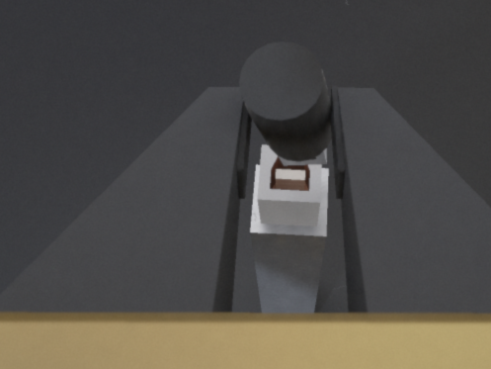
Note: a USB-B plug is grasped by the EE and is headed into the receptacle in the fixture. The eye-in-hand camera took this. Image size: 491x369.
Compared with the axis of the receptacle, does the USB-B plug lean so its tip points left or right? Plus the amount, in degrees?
6° right
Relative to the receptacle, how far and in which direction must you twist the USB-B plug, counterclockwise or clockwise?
Twist it 3° clockwise.
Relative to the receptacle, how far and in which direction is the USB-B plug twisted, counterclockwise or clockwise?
It's twisted 3° counterclockwise.
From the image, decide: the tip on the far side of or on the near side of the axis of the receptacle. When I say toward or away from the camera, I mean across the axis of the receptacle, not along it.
Near side
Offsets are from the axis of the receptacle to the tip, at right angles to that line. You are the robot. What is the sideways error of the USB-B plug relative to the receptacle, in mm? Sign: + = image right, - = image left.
+3 mm
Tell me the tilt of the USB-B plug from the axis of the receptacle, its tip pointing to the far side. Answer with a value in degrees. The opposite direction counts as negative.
11
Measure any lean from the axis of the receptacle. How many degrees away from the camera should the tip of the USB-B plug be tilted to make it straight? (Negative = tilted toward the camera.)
-11°
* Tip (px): (305,146)
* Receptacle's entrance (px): (290,173)
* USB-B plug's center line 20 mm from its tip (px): (294,115)
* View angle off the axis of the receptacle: 22°
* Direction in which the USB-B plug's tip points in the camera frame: [0.10, 0.25, 0.96]
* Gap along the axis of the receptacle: 19 mm
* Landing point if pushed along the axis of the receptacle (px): (303,182)
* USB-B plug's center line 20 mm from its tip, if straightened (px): (308,92)
